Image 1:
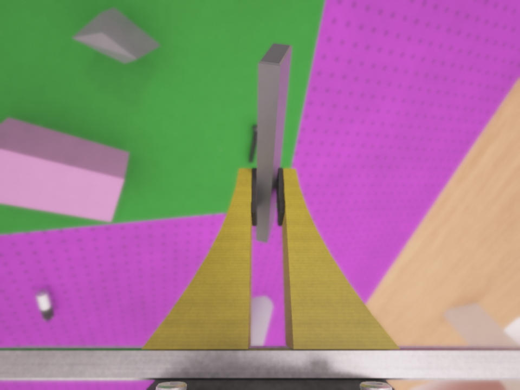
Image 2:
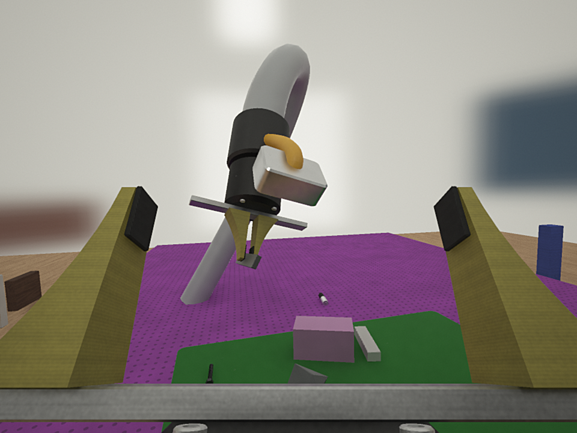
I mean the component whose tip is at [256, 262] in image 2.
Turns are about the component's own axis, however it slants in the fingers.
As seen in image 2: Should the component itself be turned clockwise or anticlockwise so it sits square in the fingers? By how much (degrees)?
Anticlockwise, 16°
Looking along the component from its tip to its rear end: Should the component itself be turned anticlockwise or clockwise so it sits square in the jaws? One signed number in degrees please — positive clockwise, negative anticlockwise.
-16
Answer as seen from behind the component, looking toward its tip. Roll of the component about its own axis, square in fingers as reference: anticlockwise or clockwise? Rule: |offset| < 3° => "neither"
Anticlockwise
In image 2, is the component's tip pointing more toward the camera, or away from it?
Toward
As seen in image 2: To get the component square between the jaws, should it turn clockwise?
No
